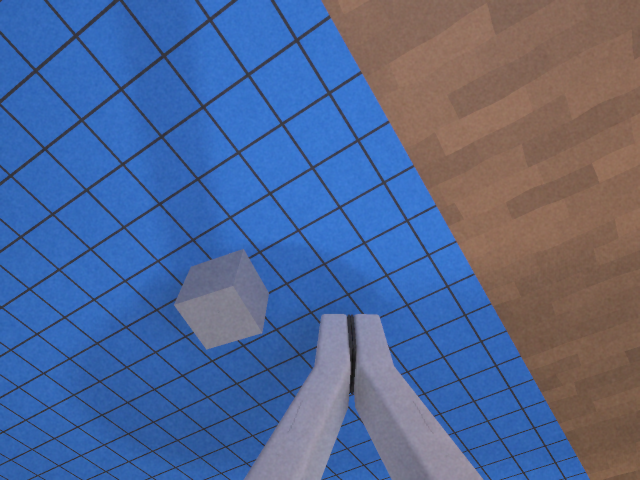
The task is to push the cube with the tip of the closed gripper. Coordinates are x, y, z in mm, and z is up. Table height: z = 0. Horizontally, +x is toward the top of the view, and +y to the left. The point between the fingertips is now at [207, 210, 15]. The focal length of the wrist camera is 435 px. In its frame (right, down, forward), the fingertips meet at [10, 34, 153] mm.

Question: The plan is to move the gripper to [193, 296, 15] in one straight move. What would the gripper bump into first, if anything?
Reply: The cube
